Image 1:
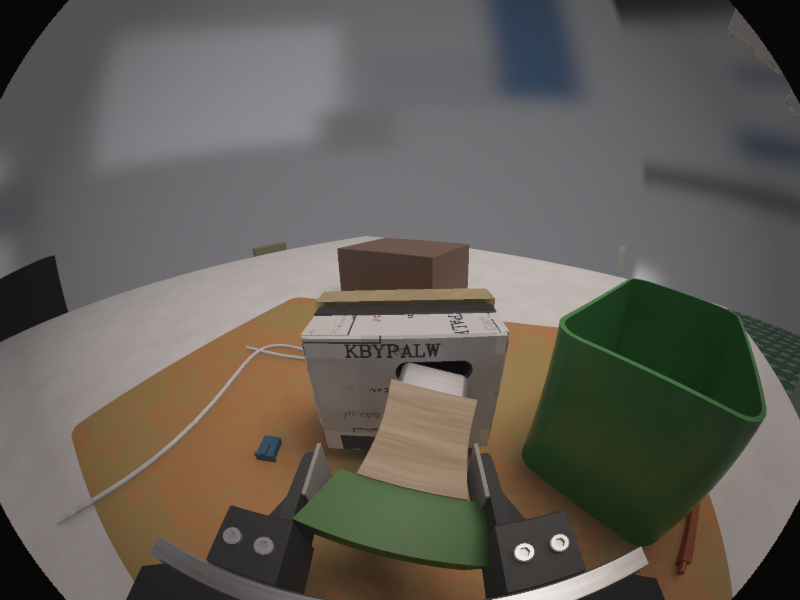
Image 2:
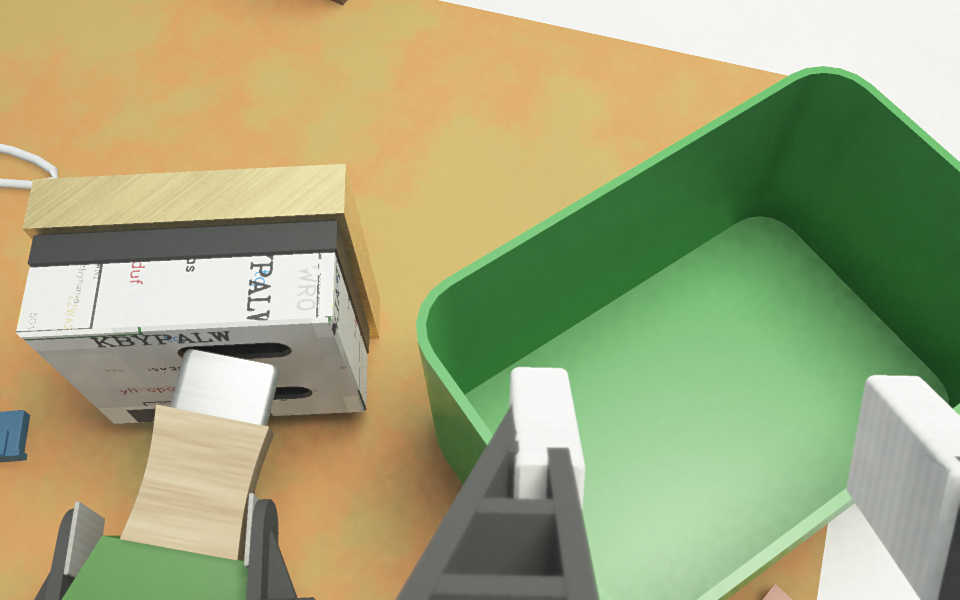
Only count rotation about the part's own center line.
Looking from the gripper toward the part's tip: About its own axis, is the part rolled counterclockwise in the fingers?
no

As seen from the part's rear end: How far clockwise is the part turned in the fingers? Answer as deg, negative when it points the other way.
9.4

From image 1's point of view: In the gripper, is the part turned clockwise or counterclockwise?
clockwise
